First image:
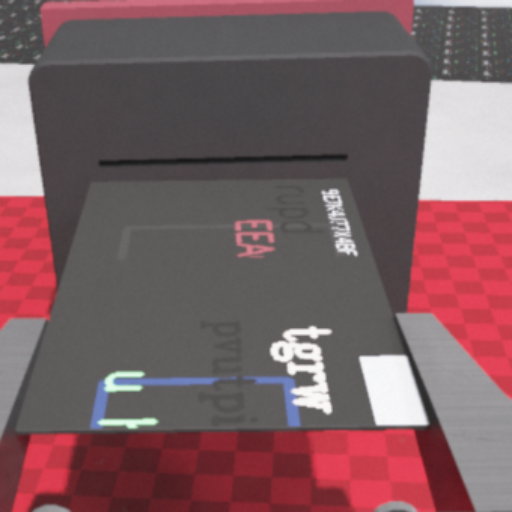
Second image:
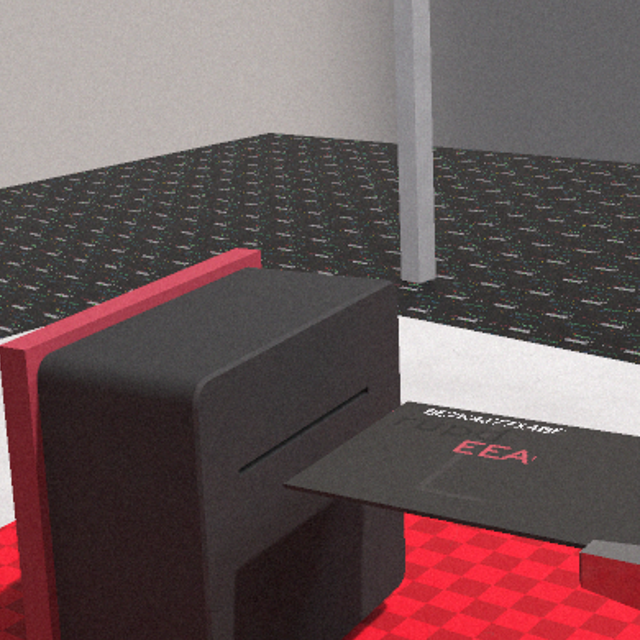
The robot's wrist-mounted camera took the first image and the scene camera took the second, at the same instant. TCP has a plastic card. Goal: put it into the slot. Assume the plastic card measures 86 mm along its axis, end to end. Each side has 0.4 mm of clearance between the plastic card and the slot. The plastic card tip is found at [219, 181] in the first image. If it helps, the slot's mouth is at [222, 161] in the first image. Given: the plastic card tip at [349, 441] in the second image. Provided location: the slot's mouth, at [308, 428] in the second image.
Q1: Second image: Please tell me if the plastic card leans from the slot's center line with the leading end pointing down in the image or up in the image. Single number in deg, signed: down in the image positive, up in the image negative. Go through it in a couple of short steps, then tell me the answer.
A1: Leading end at [349, 441]
50 mm back along its center line: [592, 484]
If it were straight, that would be at [592, 484]
The difference has a component of 0.0 px up in the image
At about 5.45 px/mm, that's 0.0 / 5.45 = 0.0 mm
Its tail end leans asin(0.0 / 50) = 0° that way
=> 0
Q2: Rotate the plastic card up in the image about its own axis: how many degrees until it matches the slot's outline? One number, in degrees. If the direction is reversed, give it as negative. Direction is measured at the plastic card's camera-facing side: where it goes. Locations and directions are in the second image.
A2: -1
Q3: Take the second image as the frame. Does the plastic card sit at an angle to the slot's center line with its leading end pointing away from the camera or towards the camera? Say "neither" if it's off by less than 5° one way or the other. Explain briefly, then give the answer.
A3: If it were straight, the plastic card would be seen about 64° from end-on
It's seen about 64° from end-on
Its tail end leans 64 - 64 = 0°
=> neither
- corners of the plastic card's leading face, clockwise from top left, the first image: [97, 181], [340, 178], [340, 182], [98, 185]
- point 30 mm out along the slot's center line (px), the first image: [224, 216]
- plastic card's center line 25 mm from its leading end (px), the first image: [219, 232]
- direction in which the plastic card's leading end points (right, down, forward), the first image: [0.00, -0.55, 0.84]
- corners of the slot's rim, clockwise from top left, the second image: [240, 468], [366, 387], [367, 394], [241, 476]
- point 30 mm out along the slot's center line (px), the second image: [441, 451]
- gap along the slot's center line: 10.1 mm
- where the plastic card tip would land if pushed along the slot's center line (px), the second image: [306, 433]
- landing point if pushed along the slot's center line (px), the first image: [218, 164]
